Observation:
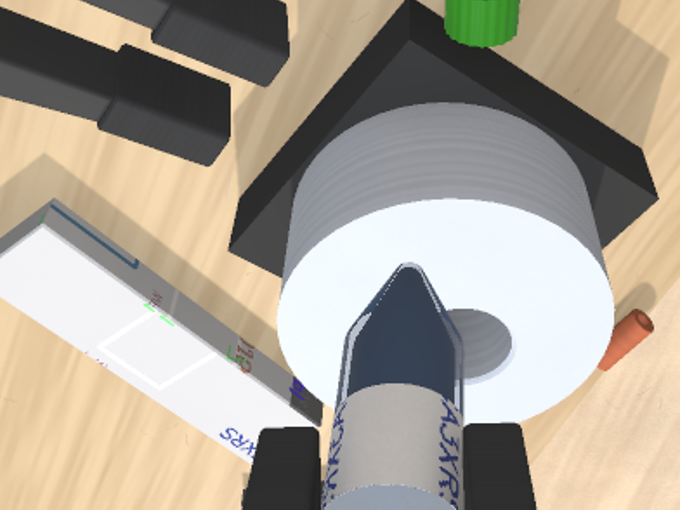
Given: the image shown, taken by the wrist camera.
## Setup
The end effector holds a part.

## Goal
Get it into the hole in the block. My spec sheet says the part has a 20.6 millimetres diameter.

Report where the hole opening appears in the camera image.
(460, 348)
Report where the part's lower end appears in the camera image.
(409, 272)
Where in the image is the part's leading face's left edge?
(395, 272)
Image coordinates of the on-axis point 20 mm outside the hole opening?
(465, 426)
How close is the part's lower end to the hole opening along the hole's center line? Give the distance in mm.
11 mm
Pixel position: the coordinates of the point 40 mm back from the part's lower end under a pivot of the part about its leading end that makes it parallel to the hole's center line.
(411, 457)
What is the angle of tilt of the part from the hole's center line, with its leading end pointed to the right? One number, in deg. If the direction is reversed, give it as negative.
3
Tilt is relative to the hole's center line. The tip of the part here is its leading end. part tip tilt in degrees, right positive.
3
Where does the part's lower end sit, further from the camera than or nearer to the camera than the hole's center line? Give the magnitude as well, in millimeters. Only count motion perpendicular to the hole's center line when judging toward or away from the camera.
nearer, 34 mm
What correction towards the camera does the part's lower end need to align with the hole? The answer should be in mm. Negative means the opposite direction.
-34
